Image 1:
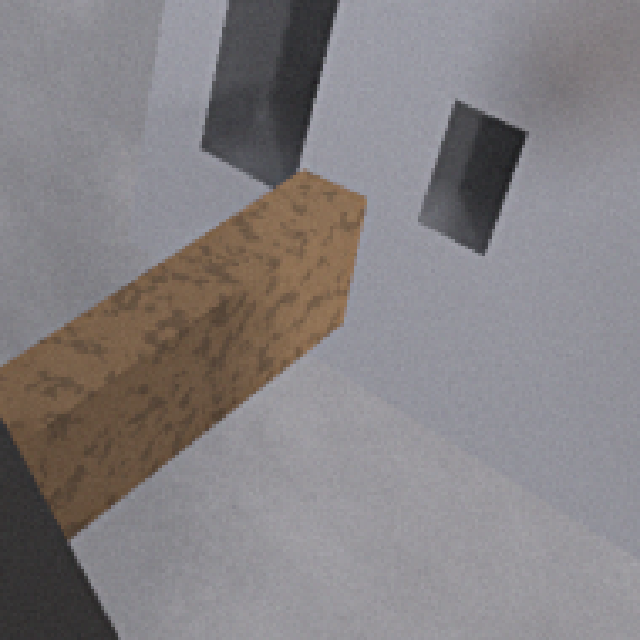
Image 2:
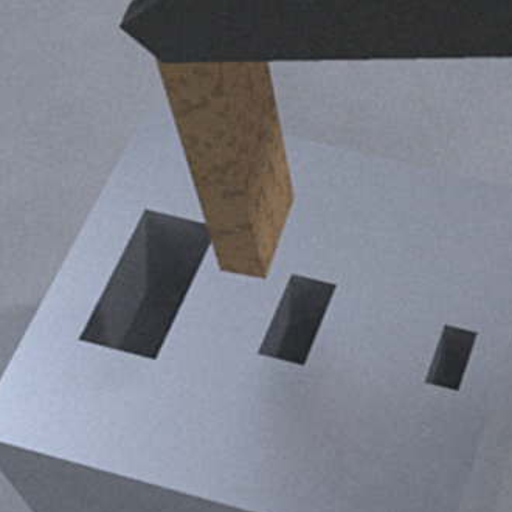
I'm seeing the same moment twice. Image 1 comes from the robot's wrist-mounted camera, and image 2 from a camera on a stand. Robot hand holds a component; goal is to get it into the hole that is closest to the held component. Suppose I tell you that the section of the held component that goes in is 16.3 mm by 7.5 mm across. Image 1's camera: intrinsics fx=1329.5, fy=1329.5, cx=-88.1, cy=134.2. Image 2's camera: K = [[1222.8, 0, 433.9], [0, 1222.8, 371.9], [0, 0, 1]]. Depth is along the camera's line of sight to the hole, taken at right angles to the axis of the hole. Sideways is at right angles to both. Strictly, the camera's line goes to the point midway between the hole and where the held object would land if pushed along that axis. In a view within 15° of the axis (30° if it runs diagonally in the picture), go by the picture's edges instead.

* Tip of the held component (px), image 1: [323, 247]
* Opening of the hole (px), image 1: [470, 179]
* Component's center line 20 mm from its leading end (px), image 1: [209, 330]
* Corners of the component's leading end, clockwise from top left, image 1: [304, 169], [368, 198], [343, 323], [283, 292]
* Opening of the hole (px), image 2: [297, 318]
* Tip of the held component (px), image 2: [257, 233]
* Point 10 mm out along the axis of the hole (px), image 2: [290, 287]
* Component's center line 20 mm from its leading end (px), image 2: [238, 153]
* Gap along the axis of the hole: 0.024 m
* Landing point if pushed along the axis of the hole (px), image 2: [277, 313]
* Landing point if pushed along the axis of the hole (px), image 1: [439, 163]

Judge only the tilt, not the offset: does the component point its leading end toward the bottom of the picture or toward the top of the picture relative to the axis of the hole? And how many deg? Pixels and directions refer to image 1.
0°

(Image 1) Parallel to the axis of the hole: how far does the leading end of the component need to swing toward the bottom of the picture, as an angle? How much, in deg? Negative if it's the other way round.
0

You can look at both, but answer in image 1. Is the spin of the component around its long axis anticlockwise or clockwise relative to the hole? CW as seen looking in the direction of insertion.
Anticlockwise

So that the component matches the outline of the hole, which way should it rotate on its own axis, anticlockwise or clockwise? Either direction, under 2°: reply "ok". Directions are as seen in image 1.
Clockwise

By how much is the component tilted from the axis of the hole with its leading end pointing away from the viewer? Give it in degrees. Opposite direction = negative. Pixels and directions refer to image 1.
0

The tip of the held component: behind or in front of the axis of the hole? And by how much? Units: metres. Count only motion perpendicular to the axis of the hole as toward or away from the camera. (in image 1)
Behind, 0.002 m

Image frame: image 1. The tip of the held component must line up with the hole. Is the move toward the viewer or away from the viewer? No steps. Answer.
Toward
